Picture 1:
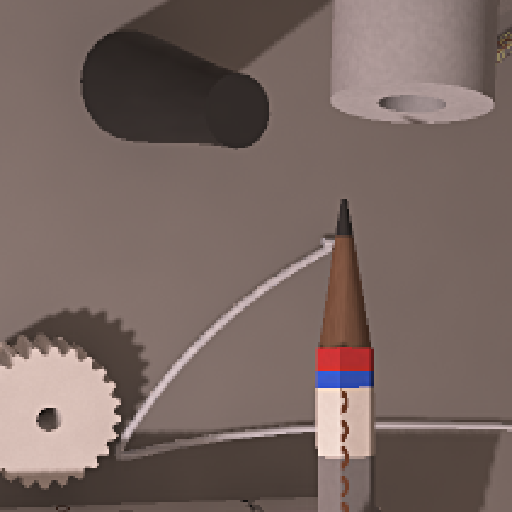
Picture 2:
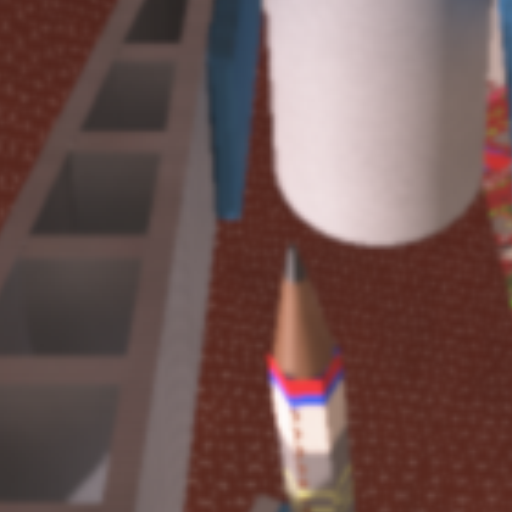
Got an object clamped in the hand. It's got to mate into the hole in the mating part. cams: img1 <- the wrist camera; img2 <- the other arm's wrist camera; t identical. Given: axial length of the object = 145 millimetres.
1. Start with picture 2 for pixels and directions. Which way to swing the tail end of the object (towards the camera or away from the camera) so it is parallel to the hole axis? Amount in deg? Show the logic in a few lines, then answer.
Leading end at (292,246)
30 mm back along its center line: (311,415)
If it were straight, that would be at (300,413)
The difference has a component of 2.1 px towards the camera
At about 8.18 px/mm, that's 2.1 / 8.18 = 0.3 mm
Its tail end leans asin(0.3 / 30) = 1° that way, so its leading end points away from the camera
=> Away, 1 degree

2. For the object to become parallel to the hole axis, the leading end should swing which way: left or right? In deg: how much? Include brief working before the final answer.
Leading end at (292,246)
30 mm back along its center line: (311,415)
If it were straight, that would be at (300,413)
The difference has a component of 11.4 px right
At about 8.86 px/mm, that's 11.4 / 8.86 = 1.3 mm
Its tail end leans asin(1.3 / 30) = 2° that way, so its leading end points left
=> Right, 2 degrees

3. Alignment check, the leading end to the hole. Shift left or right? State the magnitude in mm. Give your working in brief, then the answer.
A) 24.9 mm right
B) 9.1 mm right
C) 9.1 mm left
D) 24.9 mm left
Leading end at (292,246), hole at (380,157)
Gap along the axis ≈ 12.7 mm
Pushed straight in, it lands at (288,165)
Its miss has a component of 92.1 px left
Scale that way ≈ 10.15 px/mm
Offset = 92.1 / 10.15 = 9.1 mm
=> B

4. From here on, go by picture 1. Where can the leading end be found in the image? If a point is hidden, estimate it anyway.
(344,199)

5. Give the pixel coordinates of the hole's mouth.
(412,104)

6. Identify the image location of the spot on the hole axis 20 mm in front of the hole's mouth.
(405,266)

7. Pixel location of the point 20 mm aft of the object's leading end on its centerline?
(345,363)

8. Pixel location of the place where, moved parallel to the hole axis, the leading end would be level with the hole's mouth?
(347,92)
